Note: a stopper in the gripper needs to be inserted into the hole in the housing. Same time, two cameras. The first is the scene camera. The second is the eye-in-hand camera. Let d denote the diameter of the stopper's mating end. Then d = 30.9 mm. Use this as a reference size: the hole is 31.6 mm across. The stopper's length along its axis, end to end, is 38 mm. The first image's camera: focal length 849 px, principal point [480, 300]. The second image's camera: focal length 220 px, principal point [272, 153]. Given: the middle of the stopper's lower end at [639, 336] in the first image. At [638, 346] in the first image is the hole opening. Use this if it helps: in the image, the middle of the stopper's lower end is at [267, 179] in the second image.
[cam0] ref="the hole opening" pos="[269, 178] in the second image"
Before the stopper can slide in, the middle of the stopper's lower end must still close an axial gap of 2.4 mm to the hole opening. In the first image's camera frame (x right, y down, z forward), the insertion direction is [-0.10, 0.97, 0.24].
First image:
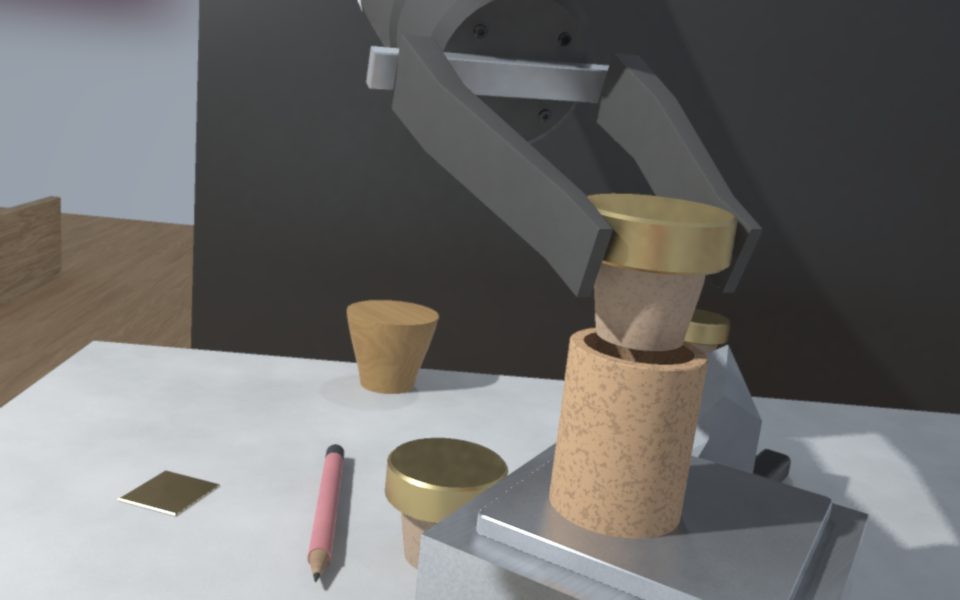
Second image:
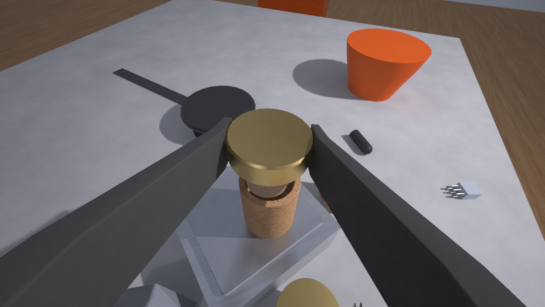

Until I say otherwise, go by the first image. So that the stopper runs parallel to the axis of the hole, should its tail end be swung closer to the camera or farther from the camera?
farther
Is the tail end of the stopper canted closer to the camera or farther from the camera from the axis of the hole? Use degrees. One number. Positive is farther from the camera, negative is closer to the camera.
-3
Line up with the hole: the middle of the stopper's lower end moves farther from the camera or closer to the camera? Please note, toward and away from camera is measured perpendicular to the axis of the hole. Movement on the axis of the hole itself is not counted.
closer
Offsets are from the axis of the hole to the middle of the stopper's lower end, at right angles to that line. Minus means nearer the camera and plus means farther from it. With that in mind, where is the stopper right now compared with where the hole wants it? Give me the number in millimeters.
+3.2 mm
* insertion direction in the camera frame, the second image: [-0.02, 0.66, 0.75]
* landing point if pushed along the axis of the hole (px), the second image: [267, 182]
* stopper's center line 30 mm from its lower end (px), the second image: [269, 145]
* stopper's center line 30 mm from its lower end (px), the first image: [653, 234]
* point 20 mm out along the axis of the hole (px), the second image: [270, 157]
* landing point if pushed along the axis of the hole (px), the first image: [638, 343]
